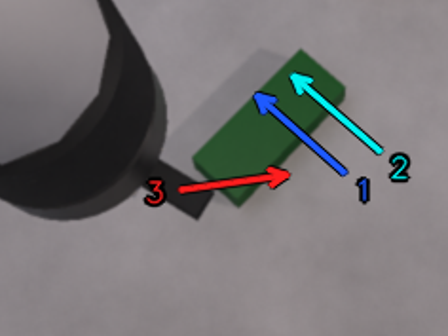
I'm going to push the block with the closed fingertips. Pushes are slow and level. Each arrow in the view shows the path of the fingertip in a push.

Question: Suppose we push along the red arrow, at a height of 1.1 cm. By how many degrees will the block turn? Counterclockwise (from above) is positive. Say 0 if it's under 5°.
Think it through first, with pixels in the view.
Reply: The push goes from [181, 189] to [285, 175].
In the view, it goes mostly right.
The center of mass is at [270, 127].
The push's line passes below the center of mass.
Pushing right, below the center of mass, turns it counterclockwise.
Answer: 31
